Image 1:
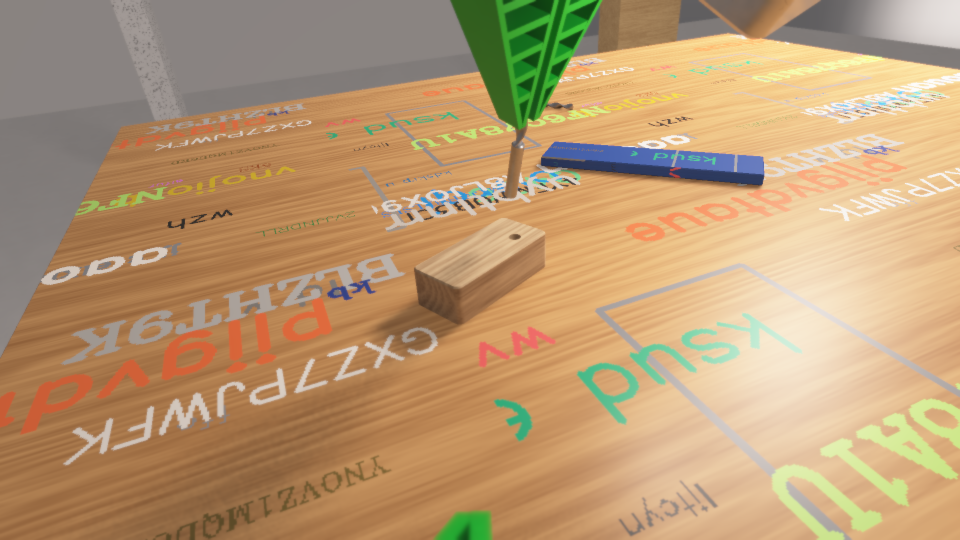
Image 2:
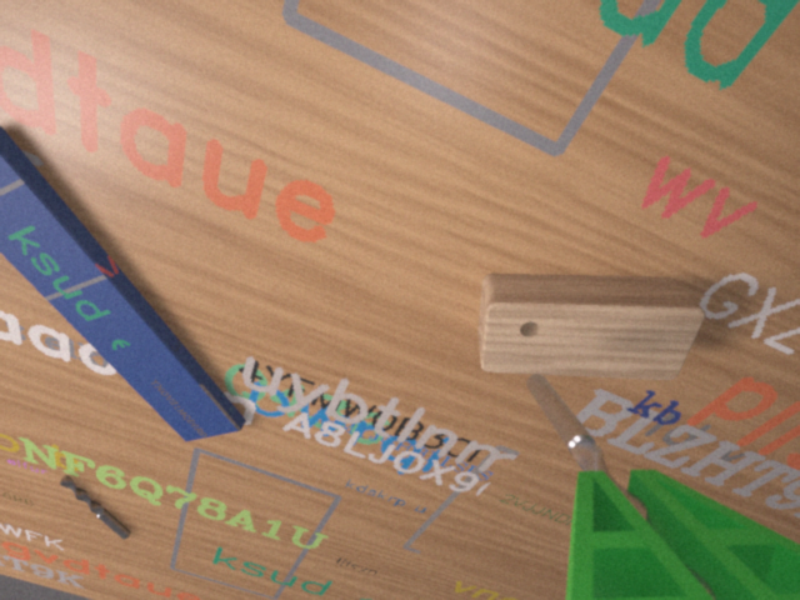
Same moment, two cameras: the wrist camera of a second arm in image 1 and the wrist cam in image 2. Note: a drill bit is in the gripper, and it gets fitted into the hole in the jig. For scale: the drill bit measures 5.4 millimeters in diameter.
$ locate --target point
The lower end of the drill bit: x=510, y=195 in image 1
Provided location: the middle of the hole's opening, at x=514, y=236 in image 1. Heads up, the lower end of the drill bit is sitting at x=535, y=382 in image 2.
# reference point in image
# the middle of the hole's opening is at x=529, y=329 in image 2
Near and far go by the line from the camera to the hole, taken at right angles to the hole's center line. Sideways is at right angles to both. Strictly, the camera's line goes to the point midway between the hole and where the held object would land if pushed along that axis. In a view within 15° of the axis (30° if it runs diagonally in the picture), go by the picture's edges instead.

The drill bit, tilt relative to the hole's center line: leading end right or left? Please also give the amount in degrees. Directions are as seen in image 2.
Left, 12 degrees
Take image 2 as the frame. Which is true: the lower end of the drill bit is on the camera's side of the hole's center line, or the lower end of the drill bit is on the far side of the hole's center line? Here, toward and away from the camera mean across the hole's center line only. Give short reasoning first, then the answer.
Image 2: leading end at x=535, y=382, hole at x=529, y=329
Image 1: leading end at x=510, y=195, hole at x=514, y=236
Let g be the gap along the axis, d the offset away from image 2's camera, and s the offset to the right in image 2
s ≈ -2.1 mm
In image 2 it looks 13.6 mm out along the axis: 0.62 g + 0.79 d + 0.01 s = 13.6
In image 1 it looks 18.2 mm out along the axis: 0.88 g + 0.17 d - 0.44 s = 18.2
Solving: g = 19.2 mm, d = 2.2 mm
Answer: Far side
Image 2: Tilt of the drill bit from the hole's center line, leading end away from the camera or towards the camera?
Away
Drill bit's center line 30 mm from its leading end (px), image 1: x=519, y=138
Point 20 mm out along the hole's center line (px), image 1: x=513, y=196
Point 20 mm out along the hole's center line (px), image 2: x=542, y=376
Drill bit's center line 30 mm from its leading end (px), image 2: x=589, y=456
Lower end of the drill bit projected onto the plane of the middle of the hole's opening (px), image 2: x=524, y=336
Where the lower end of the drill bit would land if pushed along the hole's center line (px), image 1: x=511, y=234
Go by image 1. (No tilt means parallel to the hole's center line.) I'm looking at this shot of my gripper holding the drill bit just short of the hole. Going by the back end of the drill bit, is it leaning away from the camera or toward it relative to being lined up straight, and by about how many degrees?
Toward the camera, 16°
